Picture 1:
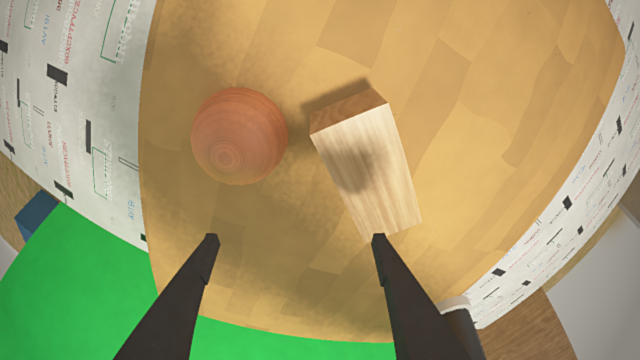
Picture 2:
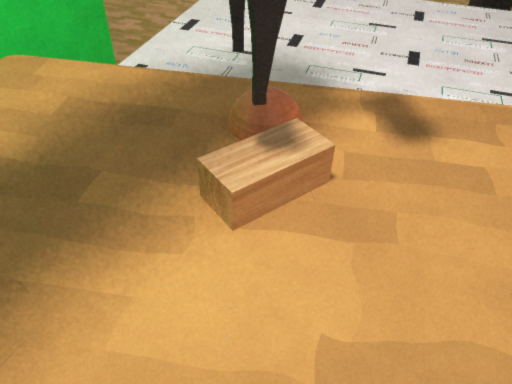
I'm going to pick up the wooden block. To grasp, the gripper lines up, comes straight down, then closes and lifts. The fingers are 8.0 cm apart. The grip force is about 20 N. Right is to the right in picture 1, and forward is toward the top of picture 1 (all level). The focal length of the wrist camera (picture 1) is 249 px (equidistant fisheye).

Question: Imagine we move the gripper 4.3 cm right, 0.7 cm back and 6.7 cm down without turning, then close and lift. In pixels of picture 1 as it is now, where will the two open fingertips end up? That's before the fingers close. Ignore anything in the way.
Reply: (303, 178) and (407, 177)

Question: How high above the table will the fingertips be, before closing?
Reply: 0.8 cm

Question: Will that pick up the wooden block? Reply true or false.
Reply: true

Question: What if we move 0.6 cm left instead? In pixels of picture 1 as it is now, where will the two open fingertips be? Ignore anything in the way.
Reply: (208, 238) and (359, 239)

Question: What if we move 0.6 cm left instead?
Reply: (209, 238) and (360, 239)
